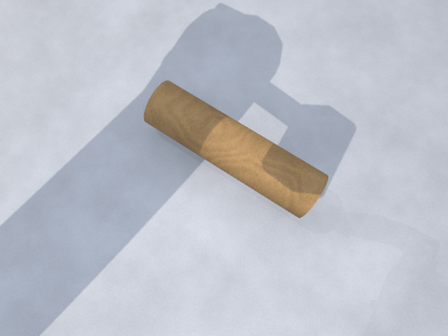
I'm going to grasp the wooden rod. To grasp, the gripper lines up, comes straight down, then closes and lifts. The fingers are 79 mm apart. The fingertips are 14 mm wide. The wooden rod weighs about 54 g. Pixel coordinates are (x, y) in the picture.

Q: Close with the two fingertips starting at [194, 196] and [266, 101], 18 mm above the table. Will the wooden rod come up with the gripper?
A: Yes.
